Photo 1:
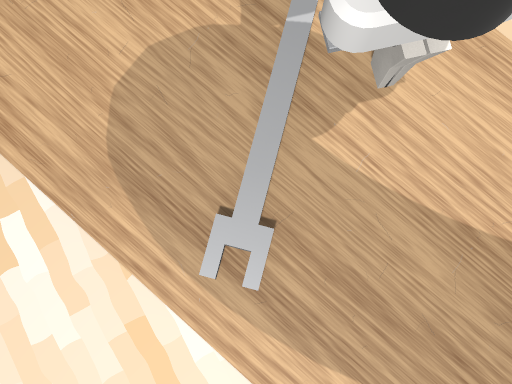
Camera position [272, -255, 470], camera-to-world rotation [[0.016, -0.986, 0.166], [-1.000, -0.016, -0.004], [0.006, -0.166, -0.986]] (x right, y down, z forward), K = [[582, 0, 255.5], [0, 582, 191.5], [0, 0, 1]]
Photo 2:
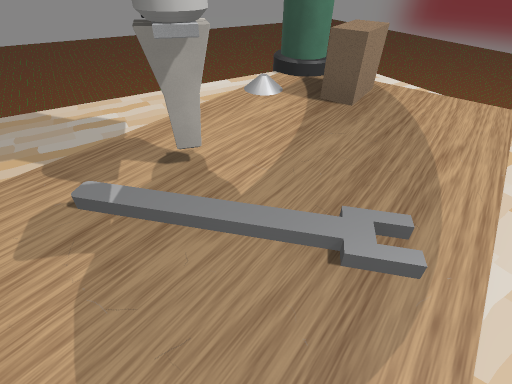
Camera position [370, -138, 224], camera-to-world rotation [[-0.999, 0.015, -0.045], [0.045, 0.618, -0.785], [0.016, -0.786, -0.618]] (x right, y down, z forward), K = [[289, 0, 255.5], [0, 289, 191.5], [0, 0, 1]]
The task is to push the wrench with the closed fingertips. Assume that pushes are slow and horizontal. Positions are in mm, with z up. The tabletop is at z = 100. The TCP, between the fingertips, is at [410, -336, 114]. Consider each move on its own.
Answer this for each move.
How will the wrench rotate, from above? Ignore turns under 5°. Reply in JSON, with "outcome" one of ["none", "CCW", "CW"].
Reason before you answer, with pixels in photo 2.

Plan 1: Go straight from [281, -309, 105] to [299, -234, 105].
Center of mass: [248, 219]
Path: [364, 172] to [378, 254]
Looking along the push, its line passes 72 mm left of the center of mass.
Pushing on the left turns it clockwise.
Answer: {"outcome": "CW"}

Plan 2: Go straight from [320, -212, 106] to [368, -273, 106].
Center of mass: [248, 219]
Path: [353, 291] to [246, 206]
Looking along the push, its line passes 6 mm right of the center of mass.
Pushing on the right turns it counterclockwise.
Answer: {"outcome": "CCW"}

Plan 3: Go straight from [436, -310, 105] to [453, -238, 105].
Center of mass: [248, 219]
Path: [149, 174] to [79, 256]
Looking along the push, its line passes 78 mm right of the center of mass.
Pushing on the right turns it counterclockwise.
Answer: {"outcome": "CCW"}

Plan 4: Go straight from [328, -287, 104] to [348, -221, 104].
Center of mass: [248, 219]
Path: [305, 193] to [288, 279]
Looking along the push, its line passes 30 mm left of the center of mass.
Pushing on the left turns it clockwise.
Answer: {"outcome": "CW"}

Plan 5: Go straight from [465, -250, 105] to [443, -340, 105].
Center of mass: [248, 219]
Path: [66, 239] to [149, 153]
Looking along the push, its line passes 93 mm left of the center of mass.
Pushing on the left turns it clockwise.
Answer: {"outcome": "CW"}

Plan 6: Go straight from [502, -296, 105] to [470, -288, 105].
Center of mass: [248, 219]
Path: [41, 187] to [87, 194]
The line of the push goes through the center of mass.
That leaves almost no lever to turn it.
Answer: {"outcome": "none"}
